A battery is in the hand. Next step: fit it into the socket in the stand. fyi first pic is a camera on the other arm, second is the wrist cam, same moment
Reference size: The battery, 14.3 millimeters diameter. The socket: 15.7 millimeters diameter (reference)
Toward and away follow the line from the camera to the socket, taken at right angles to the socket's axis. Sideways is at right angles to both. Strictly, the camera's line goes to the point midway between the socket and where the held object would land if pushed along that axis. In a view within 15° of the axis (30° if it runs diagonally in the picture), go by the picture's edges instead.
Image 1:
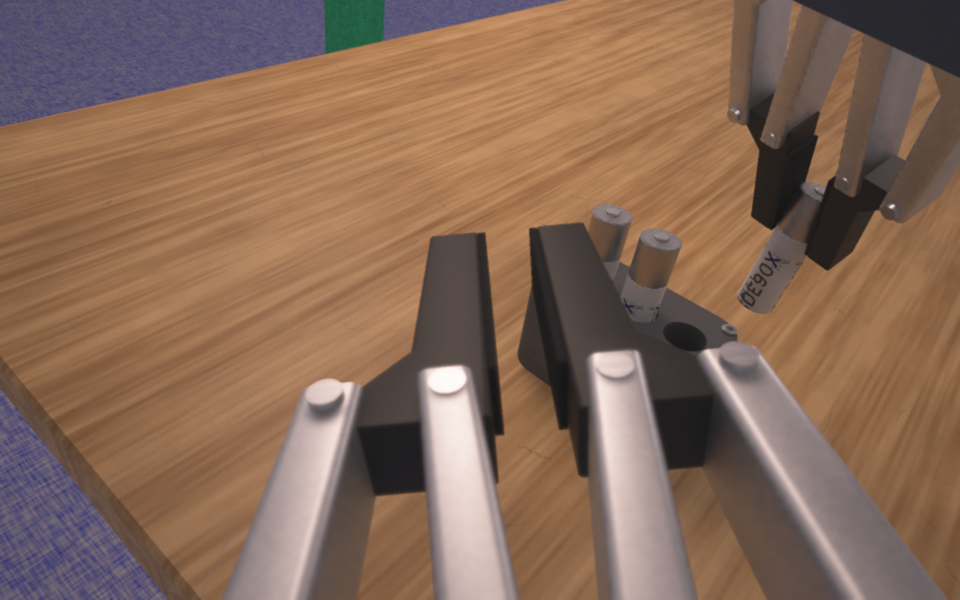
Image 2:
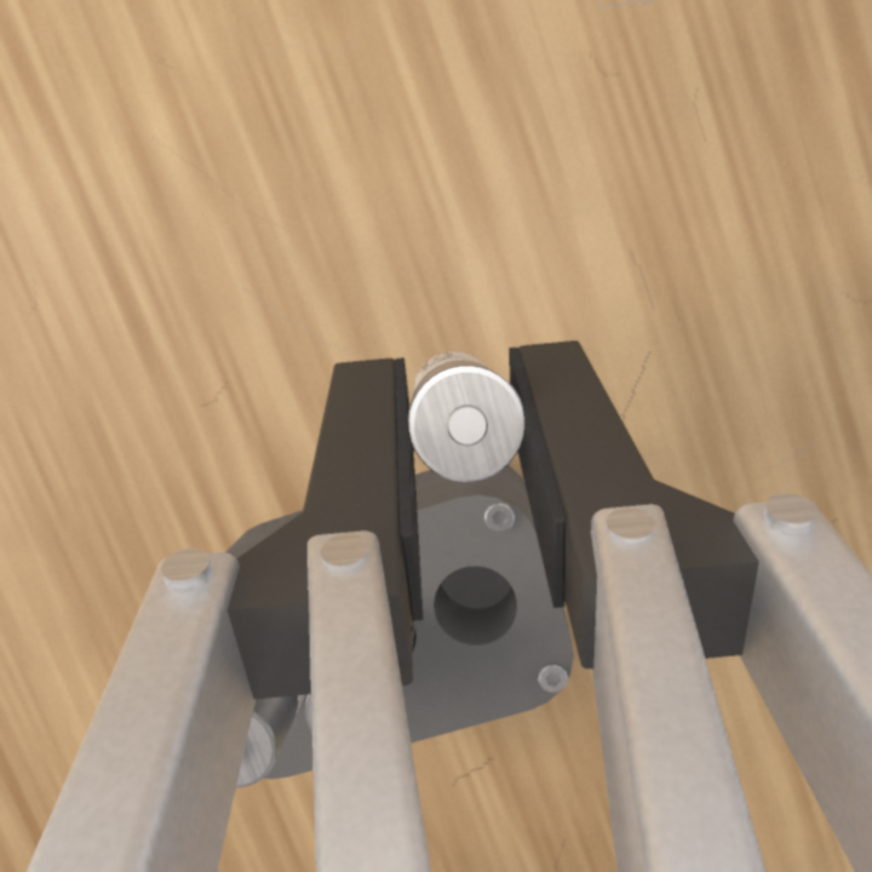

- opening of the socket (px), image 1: [685, 336]
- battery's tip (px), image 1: [754, 301]
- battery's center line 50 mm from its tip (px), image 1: [821, 192]
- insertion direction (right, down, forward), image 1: [-0.12, 0.78, 0.62]
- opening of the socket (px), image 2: [475, 605]
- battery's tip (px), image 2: [453, 391]
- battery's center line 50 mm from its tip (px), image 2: [466, 424]
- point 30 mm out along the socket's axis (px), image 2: [472, 676]
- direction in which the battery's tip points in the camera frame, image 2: [0.00, -0.13, 0.99]
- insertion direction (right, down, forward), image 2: [0.07, -0.17, 0.98]
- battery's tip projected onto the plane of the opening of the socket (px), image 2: [453, 391]
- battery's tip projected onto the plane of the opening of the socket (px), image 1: [753, 303]
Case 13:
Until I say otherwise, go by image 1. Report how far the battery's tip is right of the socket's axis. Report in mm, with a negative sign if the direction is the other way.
17.2
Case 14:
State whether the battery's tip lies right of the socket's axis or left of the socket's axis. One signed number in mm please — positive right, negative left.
17.2
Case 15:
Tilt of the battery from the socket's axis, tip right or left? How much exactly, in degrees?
left, 5°
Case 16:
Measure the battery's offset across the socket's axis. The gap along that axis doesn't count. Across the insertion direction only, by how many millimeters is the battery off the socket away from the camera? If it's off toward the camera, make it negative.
+36.8 mm
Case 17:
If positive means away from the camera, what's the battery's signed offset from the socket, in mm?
+36.8 mm
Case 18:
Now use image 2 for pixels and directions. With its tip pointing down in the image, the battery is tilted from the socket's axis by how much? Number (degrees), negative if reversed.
2
